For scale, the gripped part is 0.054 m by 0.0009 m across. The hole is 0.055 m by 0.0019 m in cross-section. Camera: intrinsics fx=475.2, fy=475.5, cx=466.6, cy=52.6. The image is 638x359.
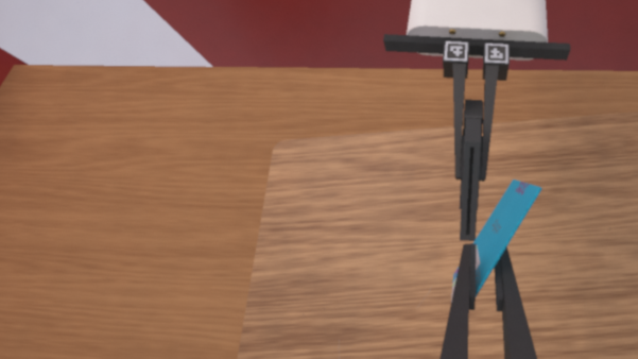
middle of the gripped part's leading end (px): (484, 226)
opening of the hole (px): (469, 192)
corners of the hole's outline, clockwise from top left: (470, 147), (474, 147), (469, 235), (466, 234)
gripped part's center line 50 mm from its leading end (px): (490, 242)
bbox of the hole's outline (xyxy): [466, 147, 474, 235]
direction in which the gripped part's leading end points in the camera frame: [-0.01, 0.23, 0.97]
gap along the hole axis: 33.8 mm
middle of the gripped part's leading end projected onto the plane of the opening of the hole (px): (483, 192)
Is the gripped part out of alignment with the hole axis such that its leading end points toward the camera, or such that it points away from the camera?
away
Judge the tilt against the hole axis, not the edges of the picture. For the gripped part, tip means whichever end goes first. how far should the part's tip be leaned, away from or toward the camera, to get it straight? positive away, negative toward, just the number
-26°
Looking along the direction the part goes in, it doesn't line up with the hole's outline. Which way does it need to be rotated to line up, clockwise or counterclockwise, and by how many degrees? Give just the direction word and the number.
counterclockwise 31
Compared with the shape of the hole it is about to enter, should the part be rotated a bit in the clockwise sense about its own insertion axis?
No
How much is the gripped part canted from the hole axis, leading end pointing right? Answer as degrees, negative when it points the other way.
-2
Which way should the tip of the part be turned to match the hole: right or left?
Right
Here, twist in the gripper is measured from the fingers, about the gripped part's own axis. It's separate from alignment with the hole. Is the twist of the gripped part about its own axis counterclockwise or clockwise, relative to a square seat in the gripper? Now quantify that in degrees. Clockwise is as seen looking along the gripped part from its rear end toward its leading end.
clockwise, 31°
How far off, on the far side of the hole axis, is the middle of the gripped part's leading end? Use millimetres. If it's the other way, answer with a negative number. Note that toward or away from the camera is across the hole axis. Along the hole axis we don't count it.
-0.2
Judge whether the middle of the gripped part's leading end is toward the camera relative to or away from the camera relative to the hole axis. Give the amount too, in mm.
toward, 0.2 mm
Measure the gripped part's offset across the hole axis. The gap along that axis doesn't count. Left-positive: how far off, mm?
-7.9 mm
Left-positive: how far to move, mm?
7.9 mm
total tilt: 26°
